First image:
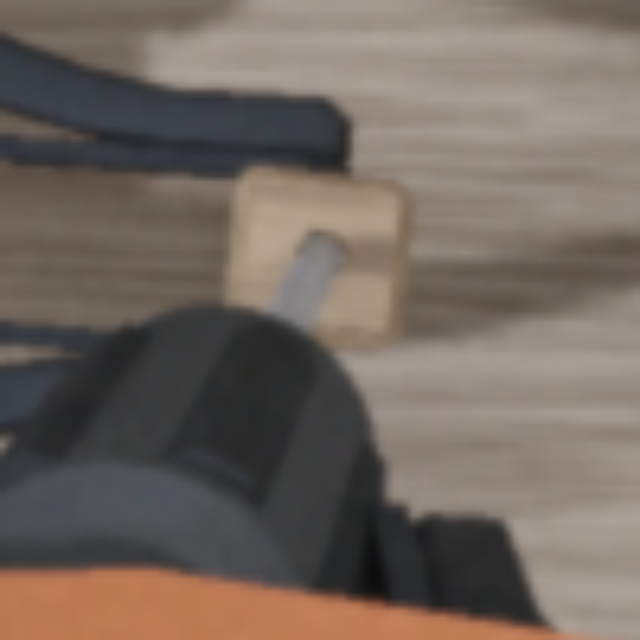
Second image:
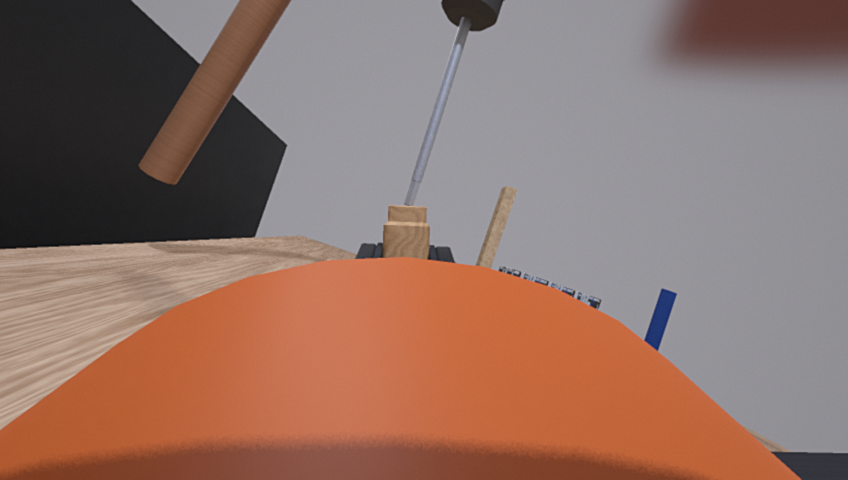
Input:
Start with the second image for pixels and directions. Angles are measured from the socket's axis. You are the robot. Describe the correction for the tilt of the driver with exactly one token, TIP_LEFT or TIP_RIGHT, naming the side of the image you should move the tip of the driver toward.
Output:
TIP_RIGHT
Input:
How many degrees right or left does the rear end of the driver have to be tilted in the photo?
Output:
15° left.
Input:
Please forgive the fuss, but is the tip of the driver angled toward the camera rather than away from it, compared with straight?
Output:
No
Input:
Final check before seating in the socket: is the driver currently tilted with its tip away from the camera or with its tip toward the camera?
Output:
It is tilted with its tip 6° away from the camera.
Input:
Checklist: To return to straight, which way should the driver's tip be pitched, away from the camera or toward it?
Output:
The tip should be pitched 6° toward the camera.
